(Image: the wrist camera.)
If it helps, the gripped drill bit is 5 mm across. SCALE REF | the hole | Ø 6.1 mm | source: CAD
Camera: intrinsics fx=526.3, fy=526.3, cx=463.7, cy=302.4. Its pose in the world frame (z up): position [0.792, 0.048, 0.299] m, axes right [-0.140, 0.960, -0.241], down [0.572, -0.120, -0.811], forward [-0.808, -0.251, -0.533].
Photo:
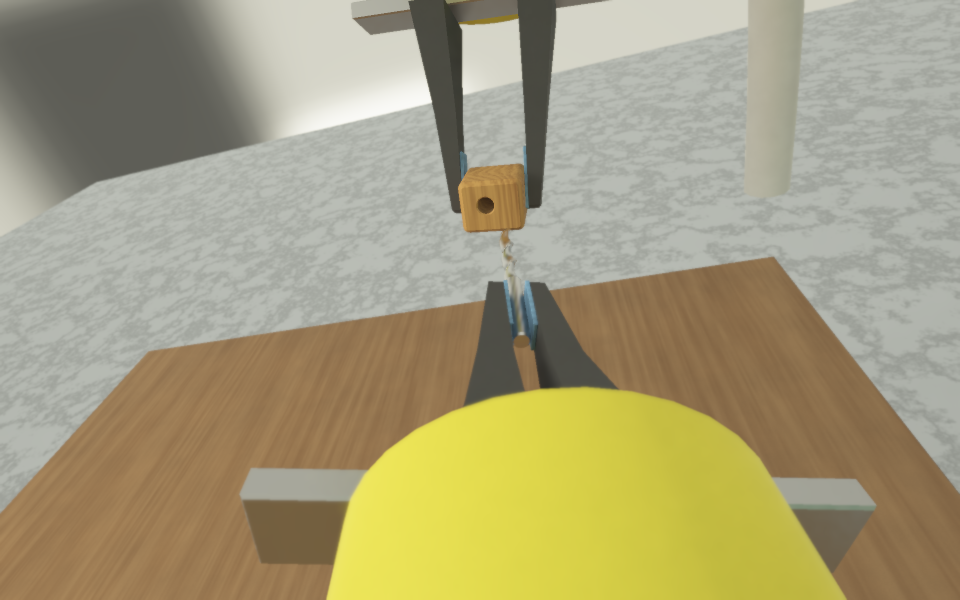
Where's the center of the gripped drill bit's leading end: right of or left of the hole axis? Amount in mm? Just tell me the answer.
9.5 mm right
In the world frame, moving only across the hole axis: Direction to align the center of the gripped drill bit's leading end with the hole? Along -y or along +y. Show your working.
Move right ≈ -9.5 mm, along [0.05, 0.88, -0.47]
Move farther from the camera ≈ -7.1 mm, along [0.09, -0.48, -0.88]
y: -9.5 × 0.88 + -7.1 × -0.48 = -5.0 mm
So: -y
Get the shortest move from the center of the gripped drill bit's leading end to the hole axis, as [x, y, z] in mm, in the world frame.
[-1.1, -5.0, 10.7]
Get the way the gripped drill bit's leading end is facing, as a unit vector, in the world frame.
[-0.99, -0.15, -0.03]
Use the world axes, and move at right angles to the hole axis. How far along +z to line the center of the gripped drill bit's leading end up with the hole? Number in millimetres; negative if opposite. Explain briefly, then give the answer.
Move right ≈ -9.5 mm, along [0.05, 0.88, -0.47]
Move farther from the camera ≈ -7.1 mm, along [0.09, -0.48, -0.88]
z: -9.5 × -0.47 + -7.1 × -0.88 = 10.7 mm
So: 10.7
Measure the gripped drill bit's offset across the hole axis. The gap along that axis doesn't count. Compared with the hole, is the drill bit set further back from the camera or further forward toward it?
Further back
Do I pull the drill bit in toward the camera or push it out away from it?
Pull it in toward the camera, 7.1 mm.
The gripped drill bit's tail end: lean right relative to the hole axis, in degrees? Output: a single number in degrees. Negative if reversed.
9
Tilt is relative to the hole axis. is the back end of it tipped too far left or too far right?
right
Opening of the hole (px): [485, 206]
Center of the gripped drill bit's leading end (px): [505, 232]
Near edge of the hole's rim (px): [487, 198]
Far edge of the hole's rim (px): [483, 213]
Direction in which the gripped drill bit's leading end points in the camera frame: [0.00, -0.53, 0.85]
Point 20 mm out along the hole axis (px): [477, 226]
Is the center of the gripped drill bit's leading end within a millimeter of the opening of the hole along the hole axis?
Yes
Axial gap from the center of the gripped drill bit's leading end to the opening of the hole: 0.4 mm
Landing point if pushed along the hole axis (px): [505, 232]
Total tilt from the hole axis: 9°
